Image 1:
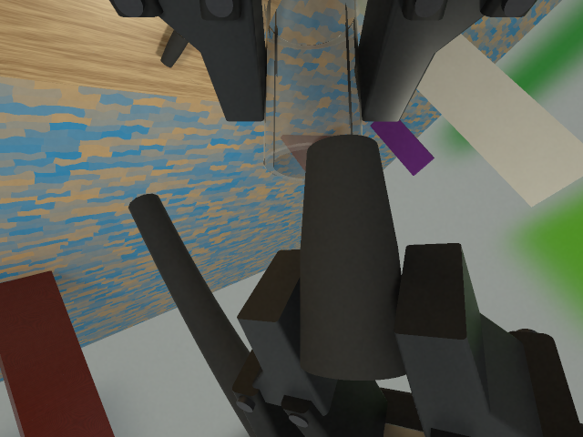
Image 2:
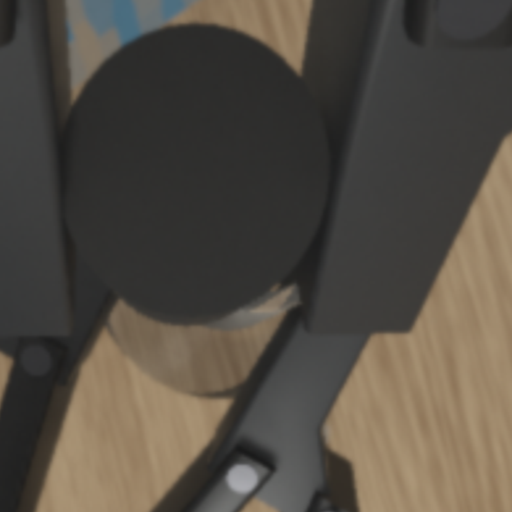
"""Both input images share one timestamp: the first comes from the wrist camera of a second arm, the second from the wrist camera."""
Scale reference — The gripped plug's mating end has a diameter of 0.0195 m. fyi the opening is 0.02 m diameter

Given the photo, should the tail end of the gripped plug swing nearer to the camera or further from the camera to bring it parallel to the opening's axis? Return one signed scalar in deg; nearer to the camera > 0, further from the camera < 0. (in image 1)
0
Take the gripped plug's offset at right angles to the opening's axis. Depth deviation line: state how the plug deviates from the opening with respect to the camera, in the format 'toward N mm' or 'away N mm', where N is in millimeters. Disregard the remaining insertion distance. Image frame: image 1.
toward 9 mm
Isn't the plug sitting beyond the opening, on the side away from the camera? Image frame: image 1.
No
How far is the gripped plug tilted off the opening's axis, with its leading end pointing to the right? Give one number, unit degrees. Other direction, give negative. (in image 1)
-1
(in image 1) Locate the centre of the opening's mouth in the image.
[313, 165]
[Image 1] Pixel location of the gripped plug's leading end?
[341, 151]
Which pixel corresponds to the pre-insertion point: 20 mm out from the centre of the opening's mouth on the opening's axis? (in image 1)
[314, 245]
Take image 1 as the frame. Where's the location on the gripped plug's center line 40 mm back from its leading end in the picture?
[353, 345]
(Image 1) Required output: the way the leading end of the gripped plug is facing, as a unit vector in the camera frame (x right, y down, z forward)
[-0.02, -0.98, 0.21]
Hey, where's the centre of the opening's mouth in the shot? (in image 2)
[261, 206]
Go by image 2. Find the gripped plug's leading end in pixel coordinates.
[182, 254]
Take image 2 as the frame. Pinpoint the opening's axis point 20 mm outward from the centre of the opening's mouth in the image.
[286, 169]
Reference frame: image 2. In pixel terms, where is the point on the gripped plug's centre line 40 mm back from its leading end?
[192, 184]
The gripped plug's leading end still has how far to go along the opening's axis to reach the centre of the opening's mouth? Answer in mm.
0 mm
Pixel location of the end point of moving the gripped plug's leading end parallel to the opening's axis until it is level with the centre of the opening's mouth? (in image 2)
[182, 254]
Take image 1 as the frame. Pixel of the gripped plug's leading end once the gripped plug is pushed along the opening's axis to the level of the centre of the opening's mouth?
[341, 149]
